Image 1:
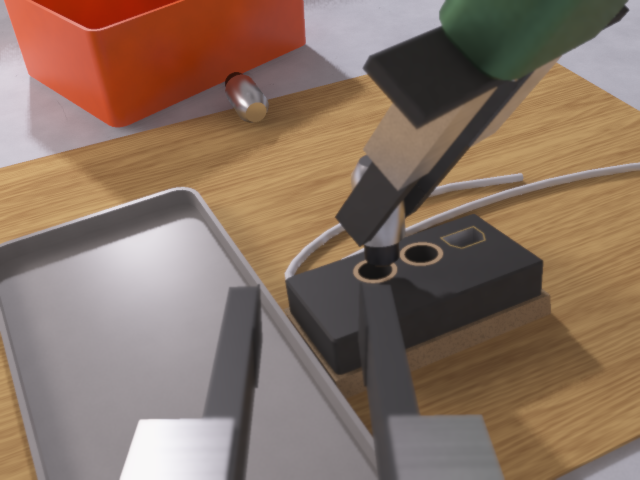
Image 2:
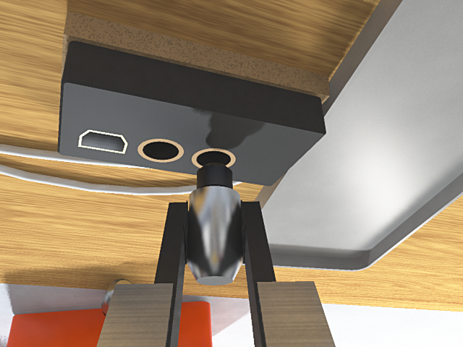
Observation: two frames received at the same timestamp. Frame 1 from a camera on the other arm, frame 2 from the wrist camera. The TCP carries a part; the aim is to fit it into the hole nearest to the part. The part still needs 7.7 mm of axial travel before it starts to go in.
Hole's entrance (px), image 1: (375, 270)
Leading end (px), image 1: (382, 260)
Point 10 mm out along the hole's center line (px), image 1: (373, 252)
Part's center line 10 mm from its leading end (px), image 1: (381, 241)
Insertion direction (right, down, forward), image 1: [0.11, 0.85, 0.51]
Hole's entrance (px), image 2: (213, 159)
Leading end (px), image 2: (214, 168)
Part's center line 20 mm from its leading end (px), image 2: (214, 210)
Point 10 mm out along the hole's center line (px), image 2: (213, 178)
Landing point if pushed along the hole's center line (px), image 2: (214, 153)
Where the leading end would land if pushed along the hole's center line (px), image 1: (383, 274)
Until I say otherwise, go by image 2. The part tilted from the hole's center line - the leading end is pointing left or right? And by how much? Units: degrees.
1 deg right
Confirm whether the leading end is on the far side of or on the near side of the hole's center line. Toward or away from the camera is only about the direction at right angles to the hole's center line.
Near side
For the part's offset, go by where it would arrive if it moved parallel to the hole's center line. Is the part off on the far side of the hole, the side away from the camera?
No
